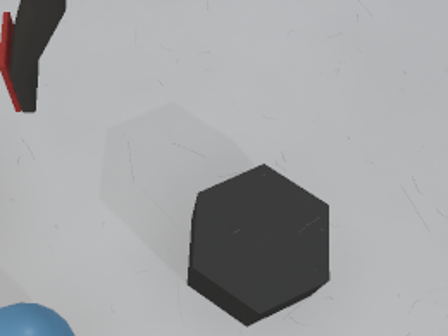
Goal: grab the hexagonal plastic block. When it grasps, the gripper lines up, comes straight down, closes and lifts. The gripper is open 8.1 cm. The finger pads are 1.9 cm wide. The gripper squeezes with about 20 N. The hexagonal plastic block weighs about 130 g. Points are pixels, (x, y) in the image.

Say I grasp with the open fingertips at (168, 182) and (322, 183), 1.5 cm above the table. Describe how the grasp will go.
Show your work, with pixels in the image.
Way in: clear.
The fingers overlap it by 2.7 cm from their tips.
They meet a corner or a slope.
That's too steep for friction to hold.
Answer: It slips out as the fingers close.
